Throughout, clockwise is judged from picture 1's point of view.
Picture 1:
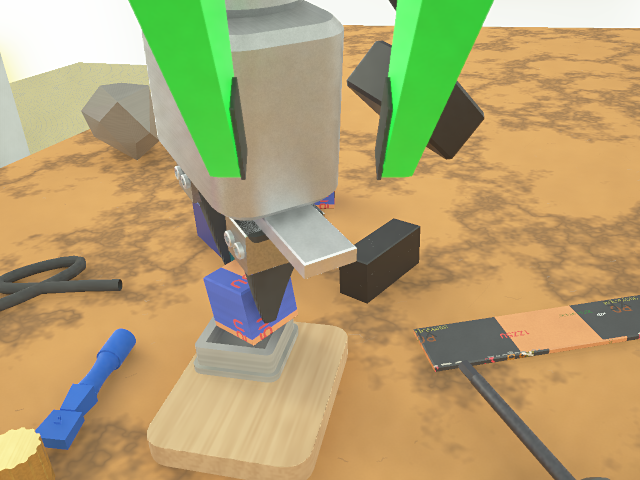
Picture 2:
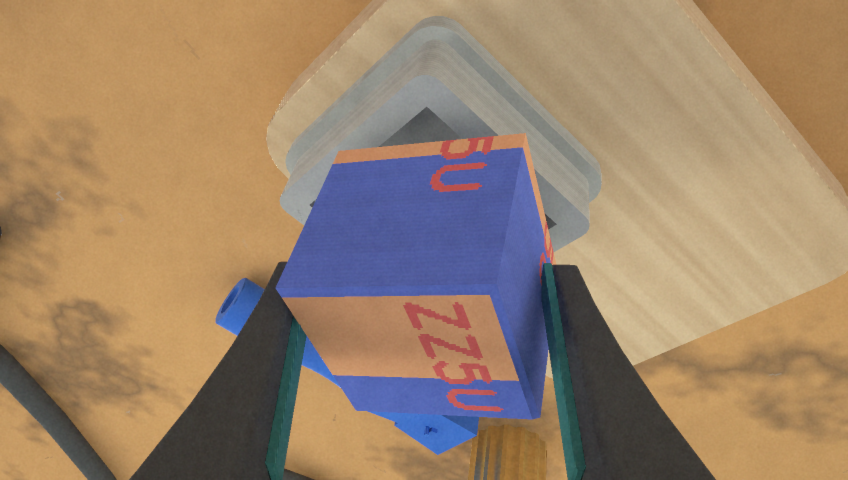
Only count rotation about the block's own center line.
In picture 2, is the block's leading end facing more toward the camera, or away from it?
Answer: away
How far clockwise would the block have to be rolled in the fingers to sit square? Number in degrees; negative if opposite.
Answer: +17
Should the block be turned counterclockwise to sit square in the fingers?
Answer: no
